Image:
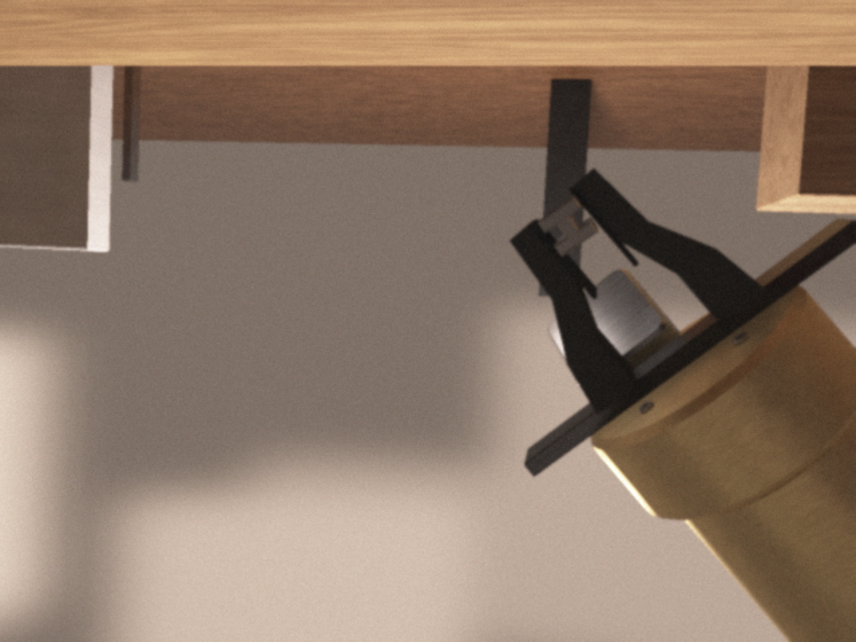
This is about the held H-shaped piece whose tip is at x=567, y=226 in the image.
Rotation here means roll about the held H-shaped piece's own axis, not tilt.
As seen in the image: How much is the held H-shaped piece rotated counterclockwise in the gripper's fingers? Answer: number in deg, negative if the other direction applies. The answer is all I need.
-5
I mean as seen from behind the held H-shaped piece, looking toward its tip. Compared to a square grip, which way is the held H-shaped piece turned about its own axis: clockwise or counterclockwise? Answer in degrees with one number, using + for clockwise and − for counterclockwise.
-5
